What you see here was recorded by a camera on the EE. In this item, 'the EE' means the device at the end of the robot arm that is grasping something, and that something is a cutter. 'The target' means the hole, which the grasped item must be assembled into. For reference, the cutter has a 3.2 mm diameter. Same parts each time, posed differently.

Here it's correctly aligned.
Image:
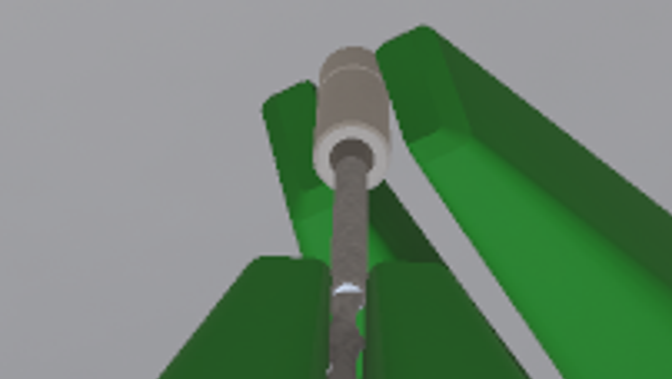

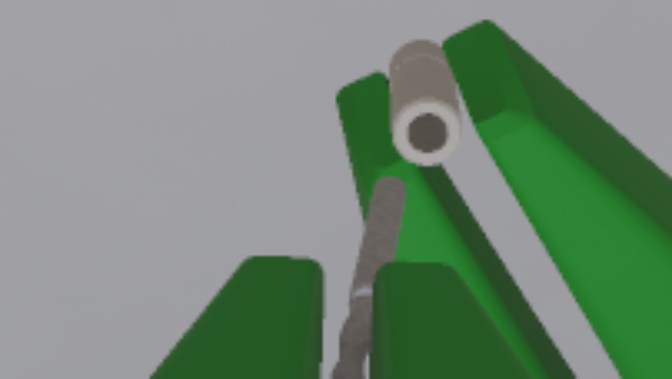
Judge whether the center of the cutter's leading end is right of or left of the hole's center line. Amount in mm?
Left, 4 mm
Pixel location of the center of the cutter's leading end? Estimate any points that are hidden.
[390, 189]

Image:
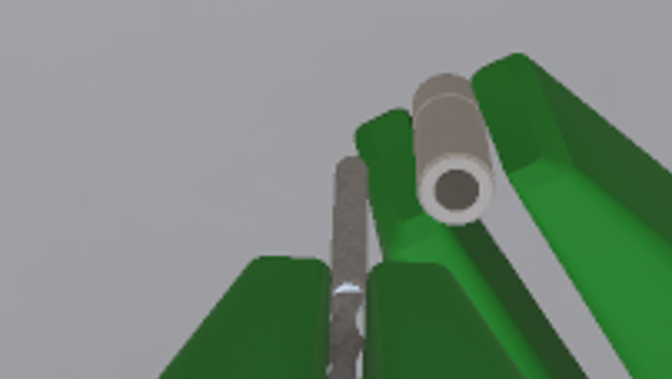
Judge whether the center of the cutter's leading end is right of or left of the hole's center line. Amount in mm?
Left, 10 mm
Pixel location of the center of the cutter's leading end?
[351, 170]

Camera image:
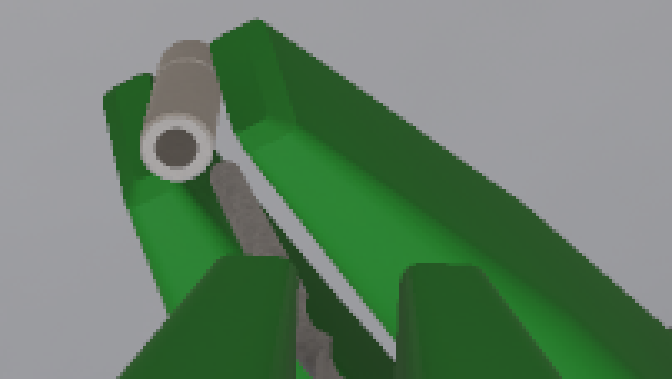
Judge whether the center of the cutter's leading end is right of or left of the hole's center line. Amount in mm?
Right, 5 mm
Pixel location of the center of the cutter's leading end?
[224, 174]

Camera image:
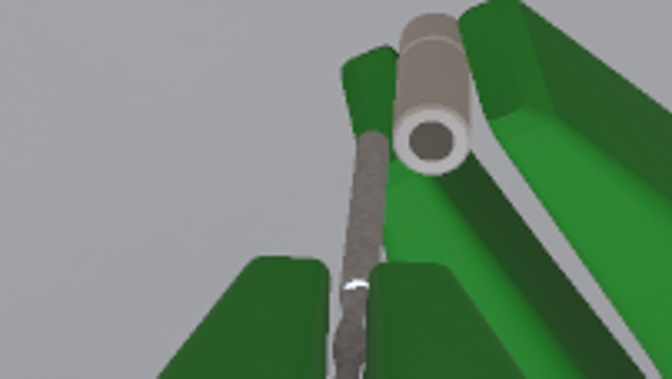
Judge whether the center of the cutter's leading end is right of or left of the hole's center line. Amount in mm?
Left, 6 mm
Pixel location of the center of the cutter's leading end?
[373, 143]

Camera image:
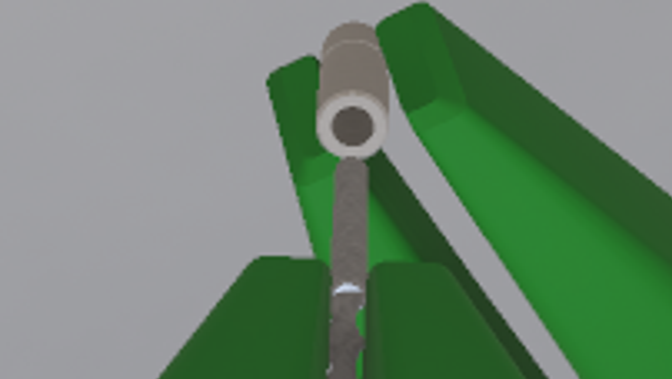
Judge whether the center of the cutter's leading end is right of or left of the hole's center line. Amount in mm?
0 mm
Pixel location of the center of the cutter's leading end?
[351, 170]

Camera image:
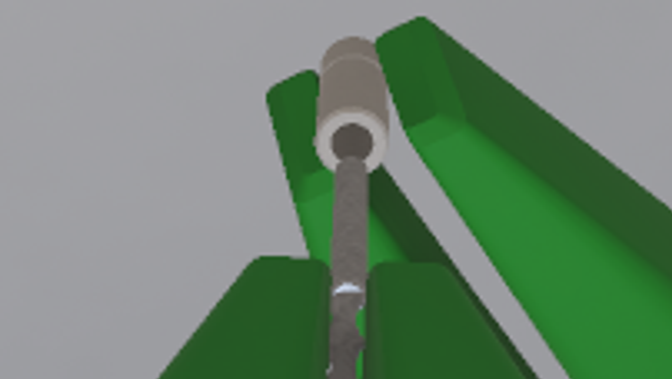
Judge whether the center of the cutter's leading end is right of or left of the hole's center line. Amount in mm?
0 mm
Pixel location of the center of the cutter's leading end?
[351, 170]

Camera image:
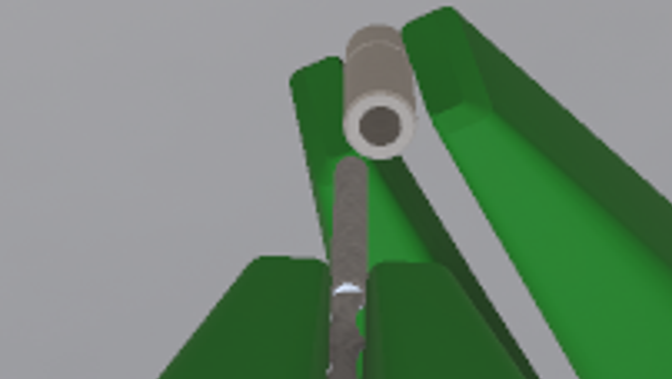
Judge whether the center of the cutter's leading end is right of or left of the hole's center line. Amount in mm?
Left, 3 mm
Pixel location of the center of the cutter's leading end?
[351, 170]
